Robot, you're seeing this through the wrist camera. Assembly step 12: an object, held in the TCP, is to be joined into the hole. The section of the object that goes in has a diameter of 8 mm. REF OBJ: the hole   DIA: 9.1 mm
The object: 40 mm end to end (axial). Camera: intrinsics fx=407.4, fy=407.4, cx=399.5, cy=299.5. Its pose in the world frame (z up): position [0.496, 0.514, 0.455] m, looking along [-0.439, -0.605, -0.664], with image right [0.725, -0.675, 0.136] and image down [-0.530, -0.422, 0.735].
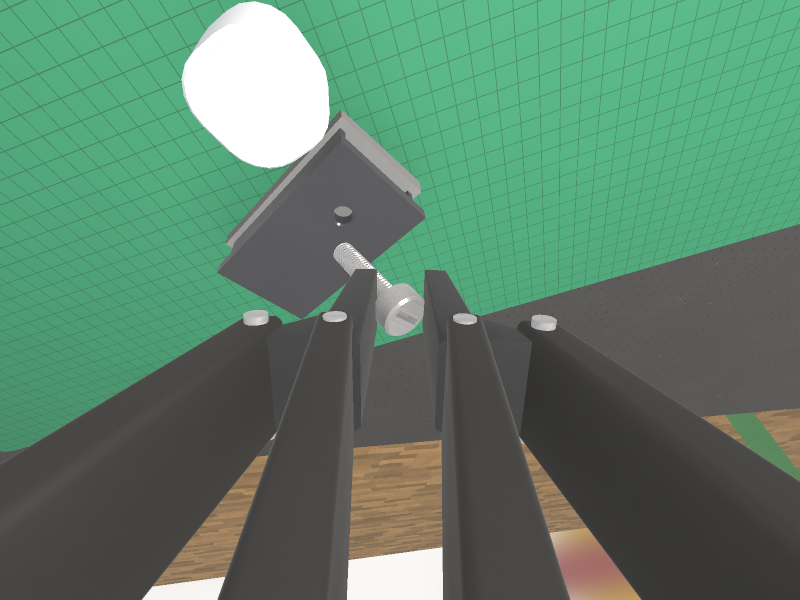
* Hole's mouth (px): (343, 216)
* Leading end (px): (342, 251)
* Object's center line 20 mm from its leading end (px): (372, 281)
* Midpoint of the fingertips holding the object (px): (400, 300)
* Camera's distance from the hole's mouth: 18.5 cm
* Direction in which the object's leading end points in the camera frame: [-0.57, -0.57, 0.60]
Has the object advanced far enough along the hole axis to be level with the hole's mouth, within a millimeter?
No
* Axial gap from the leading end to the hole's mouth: 37.6 mm
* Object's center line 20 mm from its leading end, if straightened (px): (341, 289)
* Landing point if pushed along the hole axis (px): (344, 197)
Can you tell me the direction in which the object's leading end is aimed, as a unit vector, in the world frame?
[-0.37, 0.26, -0.89]
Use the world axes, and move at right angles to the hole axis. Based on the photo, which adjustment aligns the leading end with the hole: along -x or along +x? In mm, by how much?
7.4 mm -x
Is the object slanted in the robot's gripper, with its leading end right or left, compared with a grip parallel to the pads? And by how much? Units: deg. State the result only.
35 degrees left
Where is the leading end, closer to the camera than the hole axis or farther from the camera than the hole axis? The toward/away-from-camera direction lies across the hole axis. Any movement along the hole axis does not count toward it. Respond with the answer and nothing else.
Closer
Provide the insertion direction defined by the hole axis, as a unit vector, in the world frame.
[0.00, -0.07, -1.00]
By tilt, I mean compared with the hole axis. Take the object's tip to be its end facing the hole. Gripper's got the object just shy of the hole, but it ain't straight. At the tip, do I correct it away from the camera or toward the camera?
Toward
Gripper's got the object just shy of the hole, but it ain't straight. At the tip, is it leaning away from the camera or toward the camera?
Away
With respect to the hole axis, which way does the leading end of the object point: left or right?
Left
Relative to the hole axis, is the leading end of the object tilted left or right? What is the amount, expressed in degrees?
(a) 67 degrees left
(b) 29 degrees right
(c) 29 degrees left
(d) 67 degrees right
c
